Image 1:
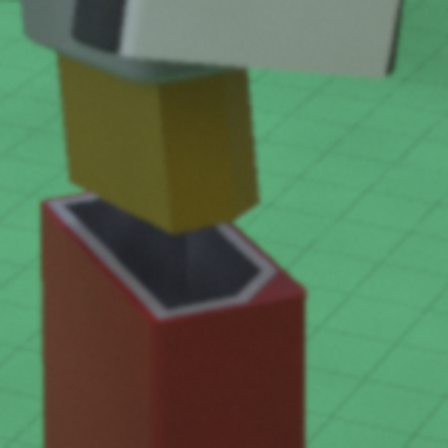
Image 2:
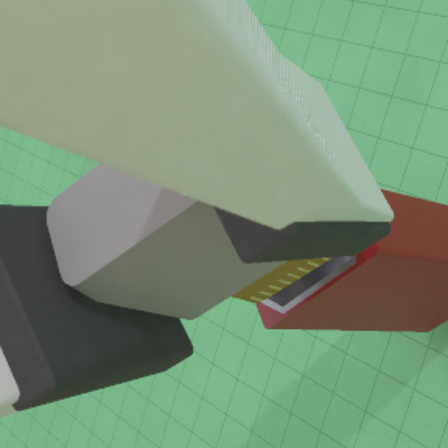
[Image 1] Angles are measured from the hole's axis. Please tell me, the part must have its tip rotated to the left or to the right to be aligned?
To the left.
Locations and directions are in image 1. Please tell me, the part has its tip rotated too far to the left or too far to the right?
Too far to the right.
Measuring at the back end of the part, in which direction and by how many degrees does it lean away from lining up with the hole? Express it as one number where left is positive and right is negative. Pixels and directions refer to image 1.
+5°
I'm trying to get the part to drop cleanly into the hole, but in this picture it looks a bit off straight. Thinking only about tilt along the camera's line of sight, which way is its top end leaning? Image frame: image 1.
Away from the camera
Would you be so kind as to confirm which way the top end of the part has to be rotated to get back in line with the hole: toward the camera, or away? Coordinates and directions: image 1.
Toward
